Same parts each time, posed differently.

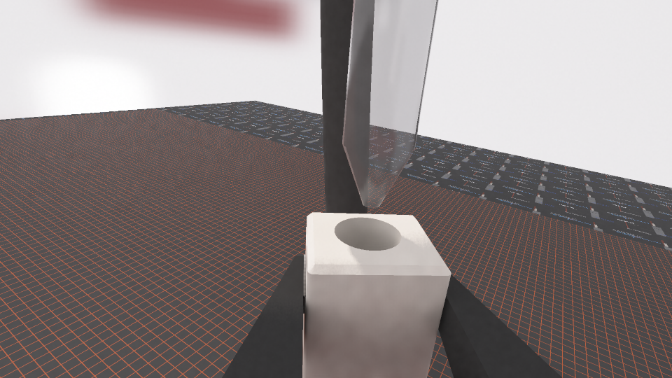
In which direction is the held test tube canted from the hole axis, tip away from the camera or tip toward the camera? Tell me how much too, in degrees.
0°

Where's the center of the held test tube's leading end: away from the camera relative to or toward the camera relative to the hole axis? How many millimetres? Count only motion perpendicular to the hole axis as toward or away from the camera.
0.0 mm
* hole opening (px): (367, 232)
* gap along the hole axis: 11.4 mm

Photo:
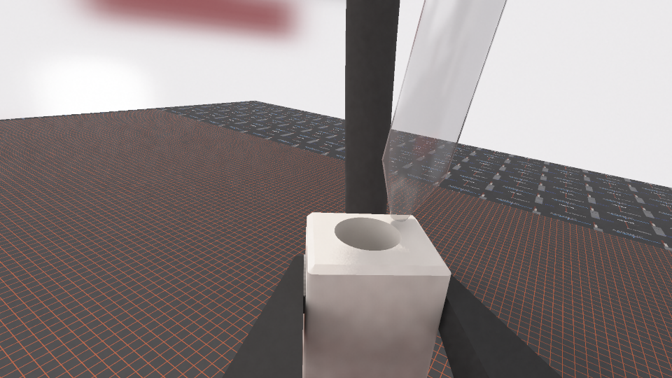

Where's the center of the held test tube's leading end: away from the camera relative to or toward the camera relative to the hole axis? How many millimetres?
away, 11.9 mm
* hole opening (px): (367, 232)
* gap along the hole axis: 2.1 mm

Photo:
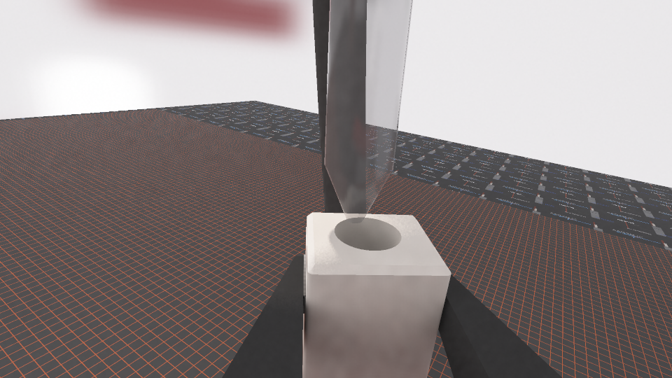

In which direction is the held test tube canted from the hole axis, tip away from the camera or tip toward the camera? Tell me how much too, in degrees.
away, 2°

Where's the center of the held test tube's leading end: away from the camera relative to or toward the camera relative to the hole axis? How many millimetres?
away, 2.9 mm
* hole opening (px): (367, 232)
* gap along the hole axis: 3.3 mm

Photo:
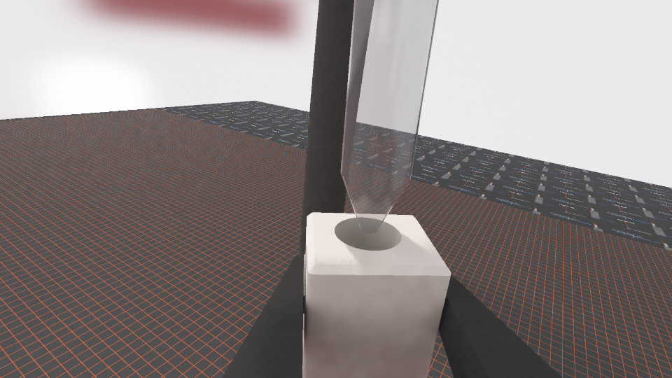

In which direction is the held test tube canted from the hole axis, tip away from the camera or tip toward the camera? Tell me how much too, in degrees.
0°

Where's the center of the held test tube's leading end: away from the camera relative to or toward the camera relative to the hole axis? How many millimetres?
away, 0.1 mm
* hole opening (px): (367, 232)
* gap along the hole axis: 1.2 mm

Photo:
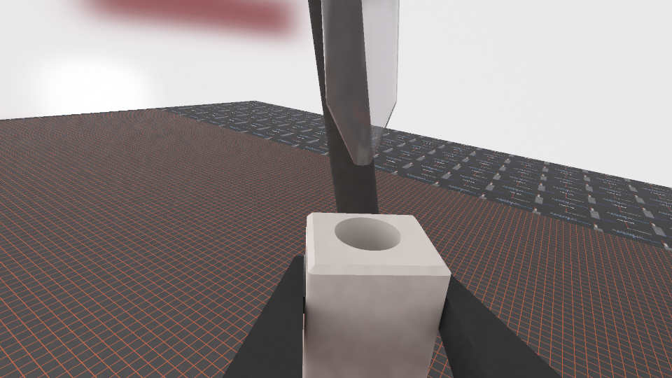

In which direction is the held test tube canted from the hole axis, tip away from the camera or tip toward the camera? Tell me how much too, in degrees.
away, 1°

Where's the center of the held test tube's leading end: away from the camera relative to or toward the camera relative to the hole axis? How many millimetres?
away, 7.6 mm
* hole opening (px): (367, 232)
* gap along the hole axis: 24.3 mm

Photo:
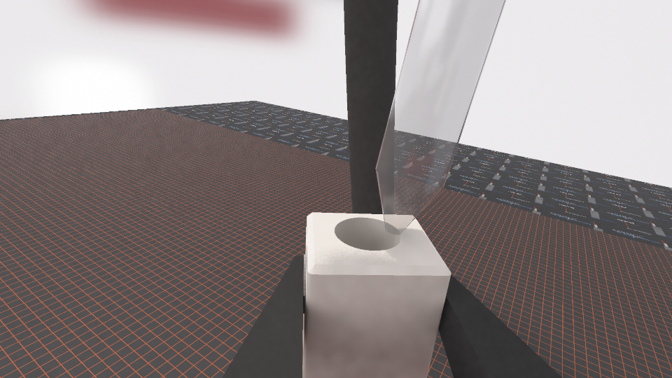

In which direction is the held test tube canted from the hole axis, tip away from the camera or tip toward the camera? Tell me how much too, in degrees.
toward, 3°
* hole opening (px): (367, 232)
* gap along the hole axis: 1.4 mm
